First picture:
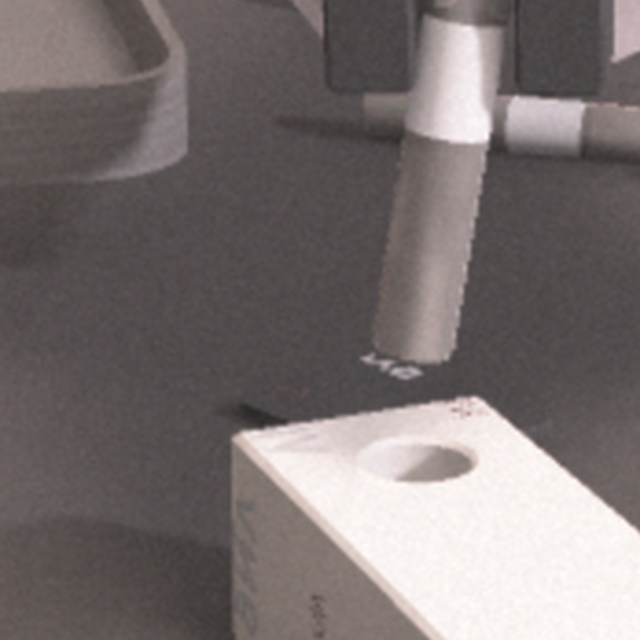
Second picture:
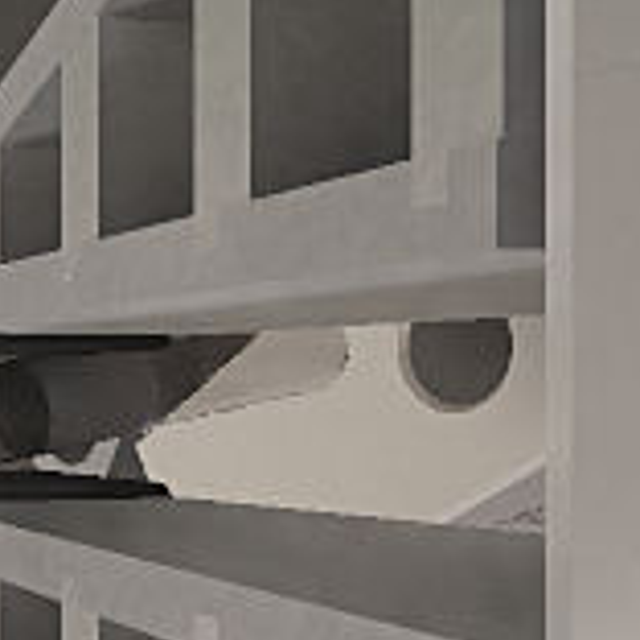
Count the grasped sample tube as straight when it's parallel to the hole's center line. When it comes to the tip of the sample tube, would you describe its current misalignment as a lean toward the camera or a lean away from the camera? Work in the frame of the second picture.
Away
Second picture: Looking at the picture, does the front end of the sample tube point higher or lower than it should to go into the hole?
higher
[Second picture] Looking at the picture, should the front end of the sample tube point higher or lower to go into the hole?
lower
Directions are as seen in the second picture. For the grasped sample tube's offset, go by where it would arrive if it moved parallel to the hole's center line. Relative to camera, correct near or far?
Near
